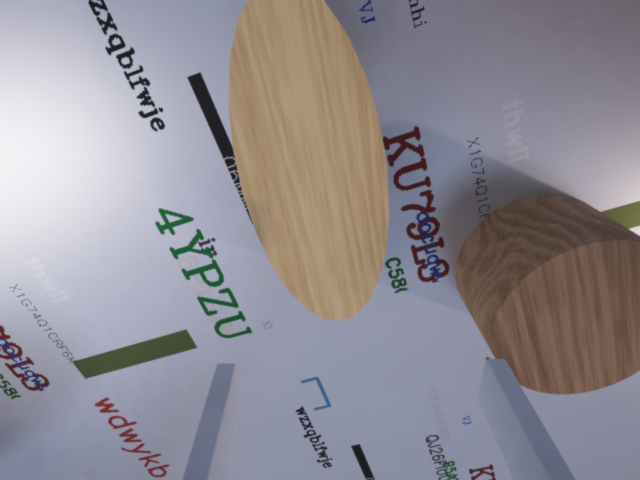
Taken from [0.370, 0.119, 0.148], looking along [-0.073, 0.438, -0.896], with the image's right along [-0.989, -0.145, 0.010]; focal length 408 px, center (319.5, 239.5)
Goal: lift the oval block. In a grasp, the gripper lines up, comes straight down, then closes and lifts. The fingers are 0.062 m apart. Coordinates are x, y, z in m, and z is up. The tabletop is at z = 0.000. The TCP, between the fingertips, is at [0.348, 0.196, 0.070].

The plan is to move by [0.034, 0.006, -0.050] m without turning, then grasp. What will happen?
A finger hits the oval block on the way in.
